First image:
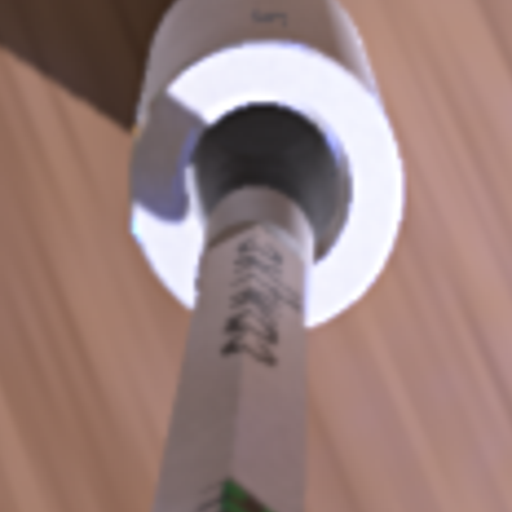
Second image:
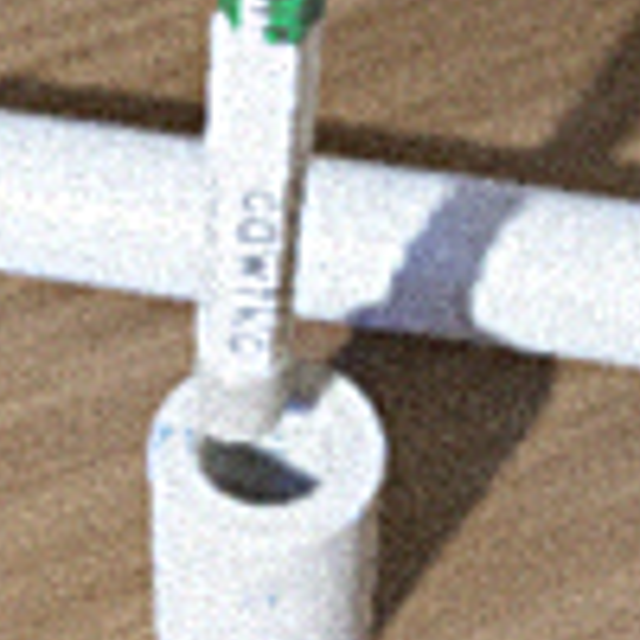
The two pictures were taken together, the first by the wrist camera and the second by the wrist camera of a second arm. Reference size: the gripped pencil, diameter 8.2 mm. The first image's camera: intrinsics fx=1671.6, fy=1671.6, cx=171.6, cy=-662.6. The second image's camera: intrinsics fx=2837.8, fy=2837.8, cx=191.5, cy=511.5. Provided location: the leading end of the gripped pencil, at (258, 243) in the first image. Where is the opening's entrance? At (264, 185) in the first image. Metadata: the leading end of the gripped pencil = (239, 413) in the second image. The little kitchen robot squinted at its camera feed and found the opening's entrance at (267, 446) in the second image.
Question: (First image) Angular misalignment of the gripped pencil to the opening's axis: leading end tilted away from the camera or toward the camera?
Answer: Away
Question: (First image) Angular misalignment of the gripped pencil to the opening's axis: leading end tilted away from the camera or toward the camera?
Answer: Away
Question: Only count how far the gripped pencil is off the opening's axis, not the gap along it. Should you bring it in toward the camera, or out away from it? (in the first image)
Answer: In toward the camera
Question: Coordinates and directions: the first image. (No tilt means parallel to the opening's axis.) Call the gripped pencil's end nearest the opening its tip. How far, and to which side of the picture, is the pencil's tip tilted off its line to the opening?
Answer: 3° to the right
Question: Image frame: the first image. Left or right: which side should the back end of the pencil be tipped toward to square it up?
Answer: Right
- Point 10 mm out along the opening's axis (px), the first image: (266, 230)
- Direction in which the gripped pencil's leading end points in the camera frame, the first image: [0.08, 0.22, 0.97]
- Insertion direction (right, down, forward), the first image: [0.04, 0.18, 0.98]
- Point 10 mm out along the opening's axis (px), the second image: (269, 383)
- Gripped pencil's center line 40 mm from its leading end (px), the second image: (263, 106)
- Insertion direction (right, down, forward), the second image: [0.01, 0.54, 0.84]
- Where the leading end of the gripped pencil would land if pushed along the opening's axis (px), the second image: (239, 441)
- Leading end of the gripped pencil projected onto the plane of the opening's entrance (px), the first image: (257, 221)
